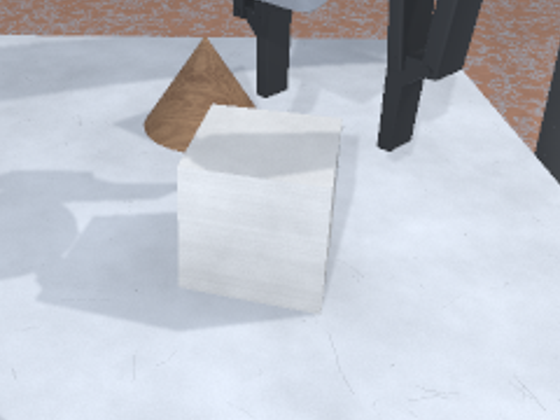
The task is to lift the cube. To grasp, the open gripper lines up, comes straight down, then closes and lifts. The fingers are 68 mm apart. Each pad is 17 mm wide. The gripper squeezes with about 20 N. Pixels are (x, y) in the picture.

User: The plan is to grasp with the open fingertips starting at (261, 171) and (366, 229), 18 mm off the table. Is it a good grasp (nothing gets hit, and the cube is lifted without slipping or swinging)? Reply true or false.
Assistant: false
